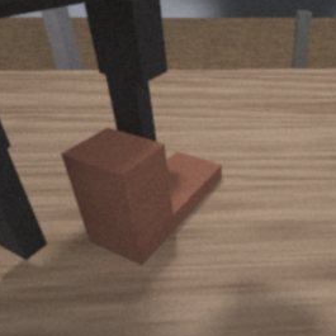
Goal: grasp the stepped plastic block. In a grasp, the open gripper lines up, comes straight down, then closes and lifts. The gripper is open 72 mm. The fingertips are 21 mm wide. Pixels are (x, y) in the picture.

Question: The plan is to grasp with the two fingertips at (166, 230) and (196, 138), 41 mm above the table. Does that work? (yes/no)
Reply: no
